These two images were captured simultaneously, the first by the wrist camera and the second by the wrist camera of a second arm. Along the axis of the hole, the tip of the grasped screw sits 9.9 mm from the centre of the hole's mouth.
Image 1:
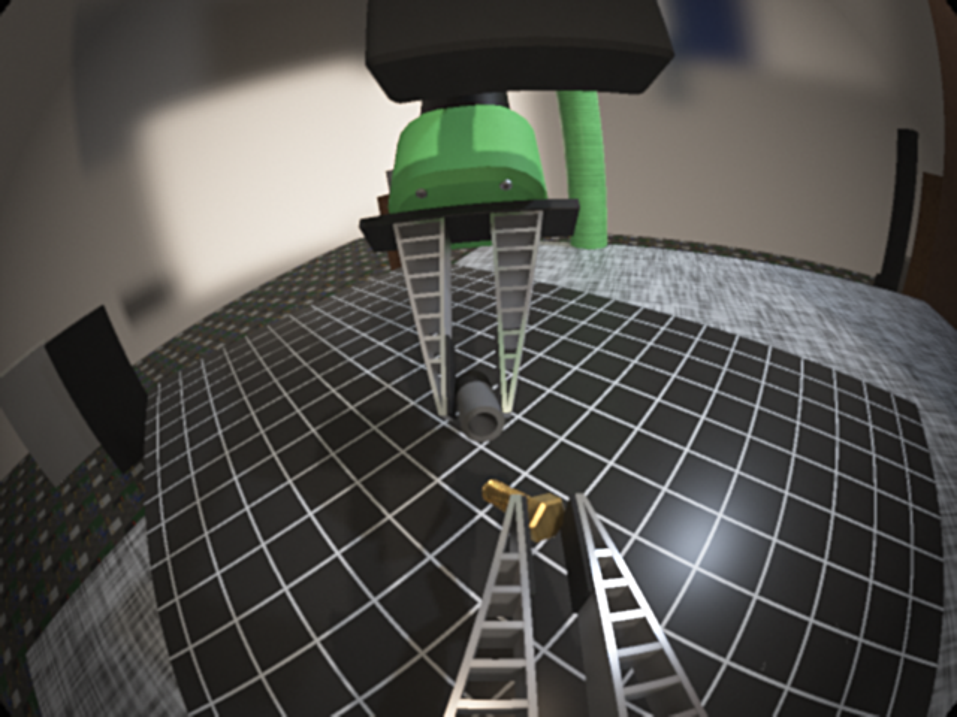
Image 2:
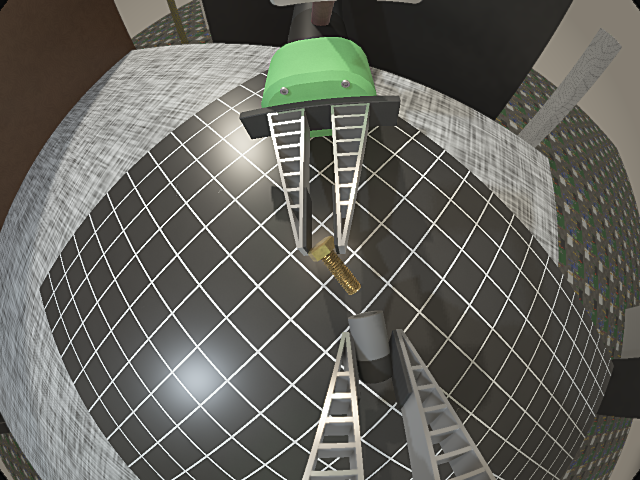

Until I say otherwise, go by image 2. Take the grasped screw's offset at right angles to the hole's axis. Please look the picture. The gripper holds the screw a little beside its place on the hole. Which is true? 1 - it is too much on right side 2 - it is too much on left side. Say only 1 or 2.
2
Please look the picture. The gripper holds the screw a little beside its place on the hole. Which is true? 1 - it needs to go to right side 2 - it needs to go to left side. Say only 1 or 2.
1
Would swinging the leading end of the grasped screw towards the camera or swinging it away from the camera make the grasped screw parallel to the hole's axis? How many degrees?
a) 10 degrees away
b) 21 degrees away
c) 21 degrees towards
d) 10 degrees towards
c
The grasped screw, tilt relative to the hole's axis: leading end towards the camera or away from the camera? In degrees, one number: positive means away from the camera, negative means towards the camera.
21
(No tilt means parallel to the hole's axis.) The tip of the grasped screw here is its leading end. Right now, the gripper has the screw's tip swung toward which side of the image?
Right
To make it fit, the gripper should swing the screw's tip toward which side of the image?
Left
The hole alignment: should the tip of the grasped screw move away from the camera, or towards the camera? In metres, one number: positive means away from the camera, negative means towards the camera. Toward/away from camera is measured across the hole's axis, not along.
-0.0203
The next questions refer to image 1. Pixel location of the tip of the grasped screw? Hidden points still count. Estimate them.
[491, 490]
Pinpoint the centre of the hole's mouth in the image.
[483, 424]
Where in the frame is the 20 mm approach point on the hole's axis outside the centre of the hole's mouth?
[495, 463]
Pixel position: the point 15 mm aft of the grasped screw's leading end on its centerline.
[520, 505]
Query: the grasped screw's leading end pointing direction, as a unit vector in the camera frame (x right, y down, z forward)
[-0.56, -0.04, 0.83]
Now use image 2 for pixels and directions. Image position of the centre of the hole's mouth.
[365, 314]
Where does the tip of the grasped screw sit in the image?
[354, 290]
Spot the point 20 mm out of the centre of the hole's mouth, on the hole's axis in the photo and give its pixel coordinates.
[355, 266]
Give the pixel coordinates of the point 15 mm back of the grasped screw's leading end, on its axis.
[336, 266]
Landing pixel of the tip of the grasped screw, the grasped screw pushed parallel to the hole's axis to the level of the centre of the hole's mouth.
[358, 309]
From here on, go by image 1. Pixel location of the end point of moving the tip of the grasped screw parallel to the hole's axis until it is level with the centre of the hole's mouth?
[486, 471]
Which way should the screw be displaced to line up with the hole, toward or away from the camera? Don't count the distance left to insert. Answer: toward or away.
toward
